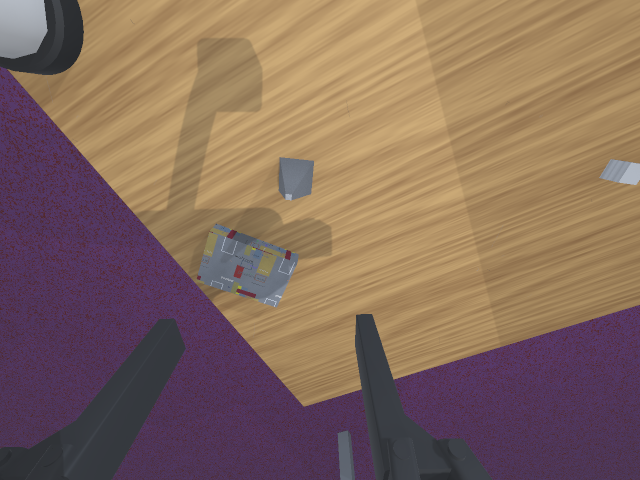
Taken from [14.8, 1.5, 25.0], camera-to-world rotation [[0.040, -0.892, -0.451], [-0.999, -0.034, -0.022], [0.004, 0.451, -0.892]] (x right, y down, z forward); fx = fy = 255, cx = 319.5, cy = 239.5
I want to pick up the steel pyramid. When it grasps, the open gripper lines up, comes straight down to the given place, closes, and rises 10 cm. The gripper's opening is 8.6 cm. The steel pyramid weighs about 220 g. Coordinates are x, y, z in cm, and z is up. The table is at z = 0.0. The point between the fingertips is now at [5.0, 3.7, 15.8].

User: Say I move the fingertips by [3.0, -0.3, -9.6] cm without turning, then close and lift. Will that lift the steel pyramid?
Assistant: Yes
